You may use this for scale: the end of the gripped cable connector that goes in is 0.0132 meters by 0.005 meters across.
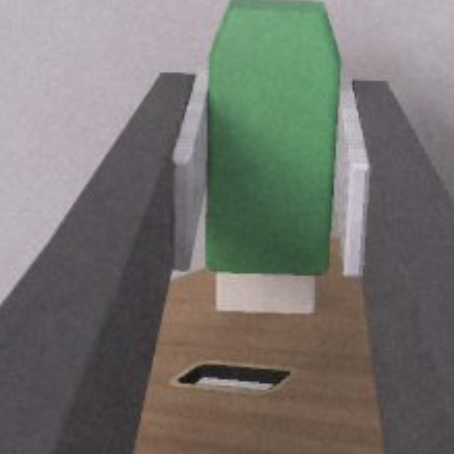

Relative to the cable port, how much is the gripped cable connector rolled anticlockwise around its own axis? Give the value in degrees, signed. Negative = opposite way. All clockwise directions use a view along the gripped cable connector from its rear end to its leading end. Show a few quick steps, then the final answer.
Across its leading end, its midline runs from (217, 303) to (313, 306)
Matched to the cable port, that would run from (226, 291) to (306, 319)
So it's rolled about 33° anticlockwise
Answer: 33
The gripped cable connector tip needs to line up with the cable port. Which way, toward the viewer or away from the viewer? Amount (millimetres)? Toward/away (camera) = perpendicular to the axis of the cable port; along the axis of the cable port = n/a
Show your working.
Leading end at (265, 305), cable port at (233, 377)
Gap along the axis ≈ 1.8 mm
Pushed straight in, it lands at (267, 317)
Its miss has a component of 51.4 px away from the viewer
Scale that way ≈ 2.76 px/mm
Offset = 51.4 / 2.76 = 18.6 mm
Answer: Toward, 18.6 mm
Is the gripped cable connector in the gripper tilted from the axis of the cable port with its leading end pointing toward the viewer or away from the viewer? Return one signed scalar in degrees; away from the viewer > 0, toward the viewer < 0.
10
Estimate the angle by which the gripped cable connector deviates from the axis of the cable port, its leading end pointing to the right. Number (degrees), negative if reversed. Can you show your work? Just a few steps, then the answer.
Leading end at (265, 305)
30 mm back along its center line: (273, 94)
If it were straight, that would be at (226, 90)
The difference has a component of 44.5 px to the right
At about 7.67 px/mm, that's 44.5 / 7.67 = 5.8 mm
Its rear end leans asin(5.8 / 30) = 11° that way, so its leading end points to the left
Answer: -11
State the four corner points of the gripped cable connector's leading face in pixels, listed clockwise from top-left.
(218, 295), (313, 298), (314, 315), (215, 312)
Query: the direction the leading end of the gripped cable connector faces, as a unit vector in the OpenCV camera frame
[-0.05, 0.95, 0.30]
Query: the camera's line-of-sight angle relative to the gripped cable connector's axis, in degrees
63°
